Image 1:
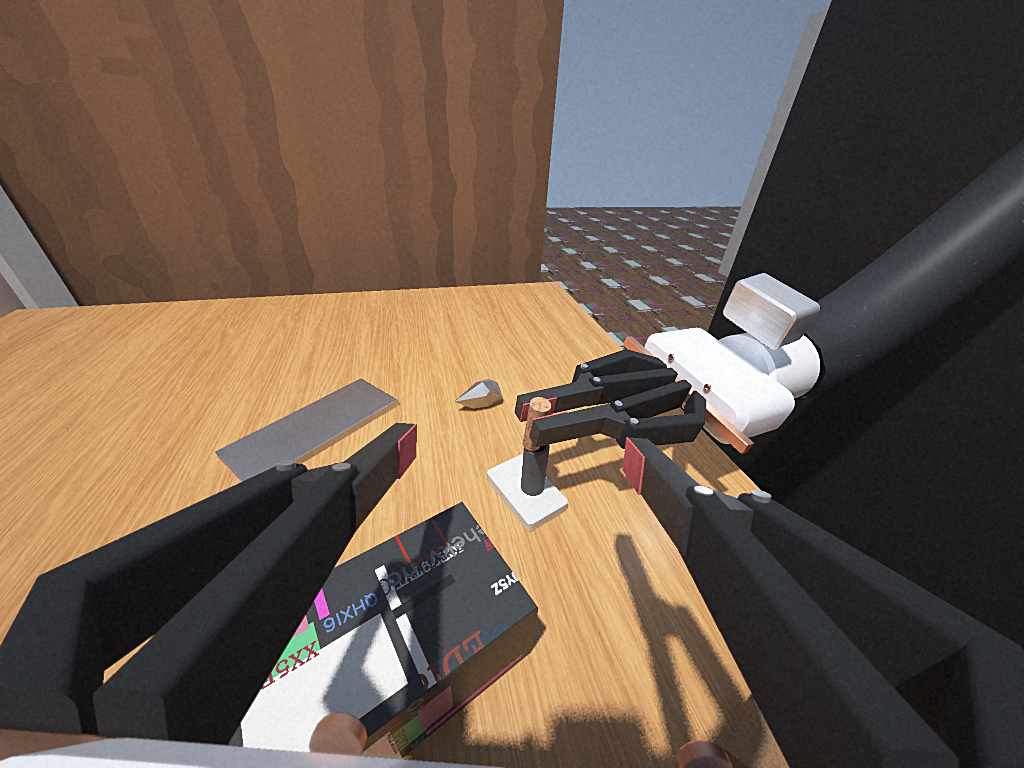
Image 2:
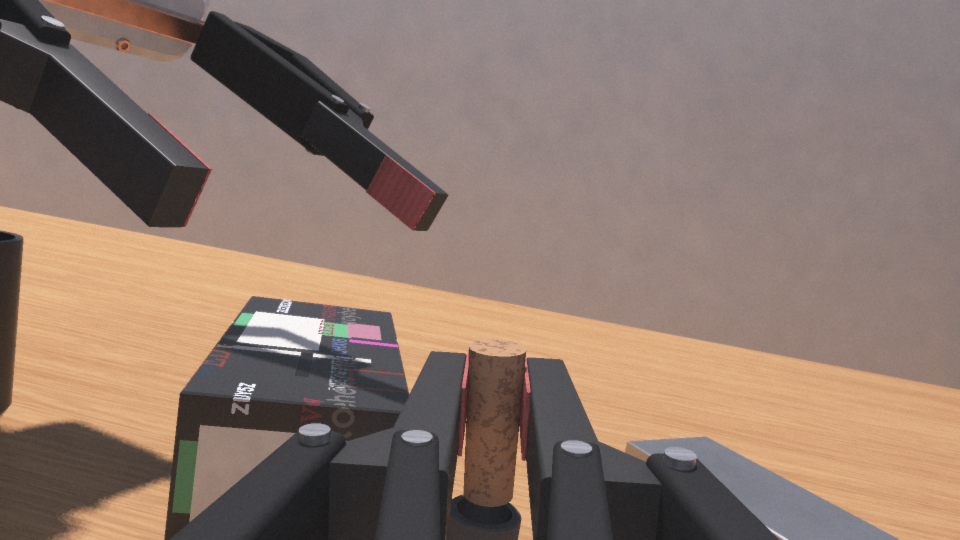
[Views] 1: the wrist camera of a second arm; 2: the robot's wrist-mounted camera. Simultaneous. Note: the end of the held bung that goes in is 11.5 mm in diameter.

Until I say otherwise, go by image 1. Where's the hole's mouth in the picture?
(536, 445)

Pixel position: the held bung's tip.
(531, 444)

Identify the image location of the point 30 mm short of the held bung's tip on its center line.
(539, 408)

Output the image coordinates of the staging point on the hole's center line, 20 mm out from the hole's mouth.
(539, 420)

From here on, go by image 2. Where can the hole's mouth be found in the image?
(484, 510)

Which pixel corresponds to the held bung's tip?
(488, 494)

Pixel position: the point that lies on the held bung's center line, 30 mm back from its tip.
(496, 362)

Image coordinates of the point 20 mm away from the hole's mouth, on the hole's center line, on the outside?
(499, 421)

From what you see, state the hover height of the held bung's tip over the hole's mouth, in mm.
1.9 mm

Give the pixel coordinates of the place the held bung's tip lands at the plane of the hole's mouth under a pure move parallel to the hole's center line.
(486, 502)

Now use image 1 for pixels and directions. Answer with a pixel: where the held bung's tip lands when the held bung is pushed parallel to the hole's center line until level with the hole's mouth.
(531, 446)

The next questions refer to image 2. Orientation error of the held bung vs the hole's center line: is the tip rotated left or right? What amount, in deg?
Right, 6°

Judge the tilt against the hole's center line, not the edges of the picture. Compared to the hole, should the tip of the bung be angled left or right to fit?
Left.

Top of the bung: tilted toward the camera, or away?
Toward

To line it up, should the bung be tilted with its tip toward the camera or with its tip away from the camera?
Tilt it 3° with its tip toward the camera.

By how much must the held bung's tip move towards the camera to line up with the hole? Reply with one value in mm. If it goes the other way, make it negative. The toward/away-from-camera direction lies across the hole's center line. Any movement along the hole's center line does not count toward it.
+3.9

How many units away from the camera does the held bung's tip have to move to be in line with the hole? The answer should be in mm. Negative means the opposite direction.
-3.9
